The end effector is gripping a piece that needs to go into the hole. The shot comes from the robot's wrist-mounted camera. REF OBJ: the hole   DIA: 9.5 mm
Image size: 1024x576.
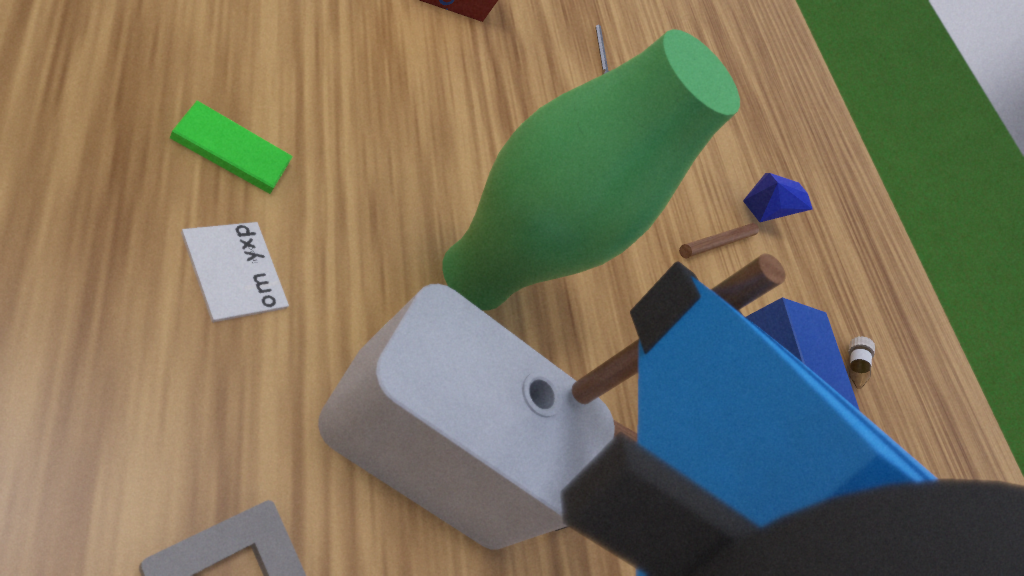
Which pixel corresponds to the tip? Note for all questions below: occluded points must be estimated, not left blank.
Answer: (582, 392)

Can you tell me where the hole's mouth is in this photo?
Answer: (543, 393)

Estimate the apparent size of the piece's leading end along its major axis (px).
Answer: 25

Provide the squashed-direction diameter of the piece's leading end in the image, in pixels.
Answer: 19

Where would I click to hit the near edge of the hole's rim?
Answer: (533, 399)

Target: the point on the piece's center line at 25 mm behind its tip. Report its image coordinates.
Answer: (629, 361)

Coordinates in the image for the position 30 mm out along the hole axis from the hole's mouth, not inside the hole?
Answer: (607, 355)

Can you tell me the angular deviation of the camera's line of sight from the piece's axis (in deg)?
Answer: 40

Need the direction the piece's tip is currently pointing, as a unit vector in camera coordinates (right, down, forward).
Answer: [-0.46, 0.47, 0.76]

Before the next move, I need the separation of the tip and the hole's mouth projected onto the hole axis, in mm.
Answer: 3.5

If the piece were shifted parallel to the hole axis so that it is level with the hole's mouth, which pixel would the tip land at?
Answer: (575, 396)

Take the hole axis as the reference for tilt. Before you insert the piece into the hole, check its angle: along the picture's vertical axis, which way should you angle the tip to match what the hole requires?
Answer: Up

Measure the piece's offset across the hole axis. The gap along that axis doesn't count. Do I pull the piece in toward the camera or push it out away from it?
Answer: Pull it in toward the camera, 11.1 mm.

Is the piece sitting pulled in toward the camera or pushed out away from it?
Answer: Pushed out away from the camera, 11.1 mm.

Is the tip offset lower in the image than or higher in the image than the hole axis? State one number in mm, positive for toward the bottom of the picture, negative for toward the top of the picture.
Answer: 5.5

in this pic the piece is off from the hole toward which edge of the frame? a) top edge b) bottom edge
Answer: b

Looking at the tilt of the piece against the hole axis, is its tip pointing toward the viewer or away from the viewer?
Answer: Away
